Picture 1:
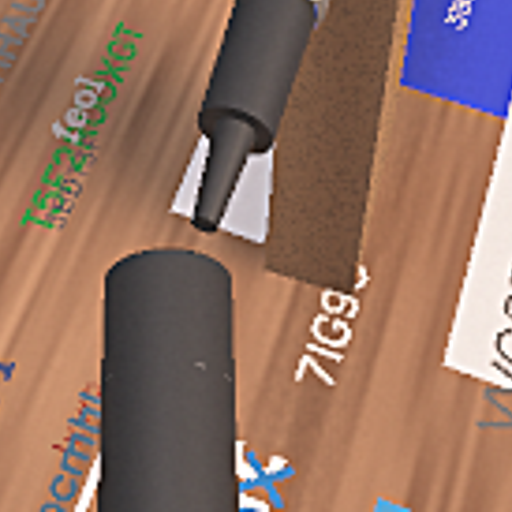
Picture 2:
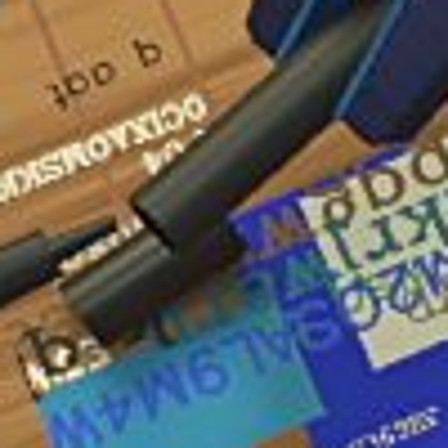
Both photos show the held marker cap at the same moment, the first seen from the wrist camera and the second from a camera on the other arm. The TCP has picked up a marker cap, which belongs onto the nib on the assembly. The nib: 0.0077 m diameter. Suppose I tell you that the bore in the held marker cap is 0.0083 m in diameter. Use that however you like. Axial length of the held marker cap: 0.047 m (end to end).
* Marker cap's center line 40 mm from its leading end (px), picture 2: (373, 34)
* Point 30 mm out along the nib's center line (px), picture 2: (323, 121)
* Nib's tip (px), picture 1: (204, 225)
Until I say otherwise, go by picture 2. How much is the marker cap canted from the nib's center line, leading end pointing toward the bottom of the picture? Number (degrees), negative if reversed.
+15
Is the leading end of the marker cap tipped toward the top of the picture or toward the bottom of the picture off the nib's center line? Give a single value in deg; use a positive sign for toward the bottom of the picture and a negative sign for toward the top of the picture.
+15
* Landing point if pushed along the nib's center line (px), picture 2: (127, 242)
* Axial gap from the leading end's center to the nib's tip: 3.8 mm
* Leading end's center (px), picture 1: (168, 277)
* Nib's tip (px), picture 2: (115, 221)
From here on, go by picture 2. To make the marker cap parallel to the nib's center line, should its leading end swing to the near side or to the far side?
Far side
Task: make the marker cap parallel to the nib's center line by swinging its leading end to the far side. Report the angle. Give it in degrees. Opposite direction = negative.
+9
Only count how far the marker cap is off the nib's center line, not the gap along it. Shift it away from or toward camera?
Toward
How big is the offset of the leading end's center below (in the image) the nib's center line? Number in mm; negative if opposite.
+3.0
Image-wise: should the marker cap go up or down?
Up
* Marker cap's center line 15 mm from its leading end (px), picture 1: (168, 471)
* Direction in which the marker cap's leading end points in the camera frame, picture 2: [-0.69, 0.69, -0.23]
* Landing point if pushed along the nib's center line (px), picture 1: (182, 236)
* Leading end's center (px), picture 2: (153, 229)
